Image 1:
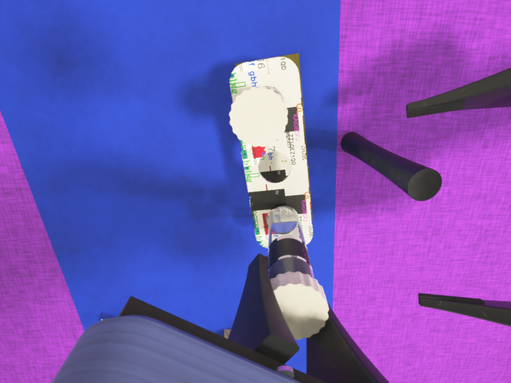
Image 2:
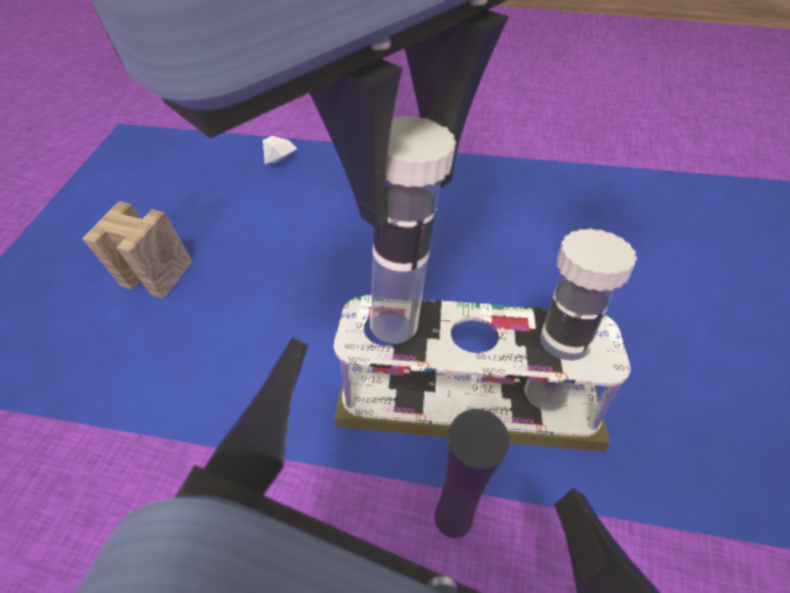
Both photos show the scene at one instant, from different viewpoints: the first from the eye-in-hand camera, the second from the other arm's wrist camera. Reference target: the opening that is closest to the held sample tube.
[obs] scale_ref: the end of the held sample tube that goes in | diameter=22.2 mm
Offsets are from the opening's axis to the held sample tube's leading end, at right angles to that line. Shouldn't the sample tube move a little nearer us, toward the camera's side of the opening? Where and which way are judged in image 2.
No

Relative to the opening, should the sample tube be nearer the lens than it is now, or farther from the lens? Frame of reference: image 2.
Farther

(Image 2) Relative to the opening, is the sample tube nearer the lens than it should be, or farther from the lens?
Nearer

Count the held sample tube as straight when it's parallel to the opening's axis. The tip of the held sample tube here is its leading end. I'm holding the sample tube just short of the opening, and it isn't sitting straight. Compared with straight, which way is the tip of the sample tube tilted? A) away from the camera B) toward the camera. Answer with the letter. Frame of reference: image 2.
A

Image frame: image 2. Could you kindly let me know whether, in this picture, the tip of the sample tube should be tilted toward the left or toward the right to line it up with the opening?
The tip should be tilted toward the right.

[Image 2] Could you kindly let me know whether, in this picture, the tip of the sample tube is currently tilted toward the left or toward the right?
The tip is tilted toward the left.

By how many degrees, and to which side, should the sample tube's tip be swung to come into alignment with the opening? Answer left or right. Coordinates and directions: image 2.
4 degrees, right

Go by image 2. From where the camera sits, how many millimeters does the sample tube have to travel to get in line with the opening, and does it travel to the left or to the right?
3 mm, to the left

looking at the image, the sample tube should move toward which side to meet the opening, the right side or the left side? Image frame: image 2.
the left side

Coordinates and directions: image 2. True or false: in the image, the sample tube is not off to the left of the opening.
True
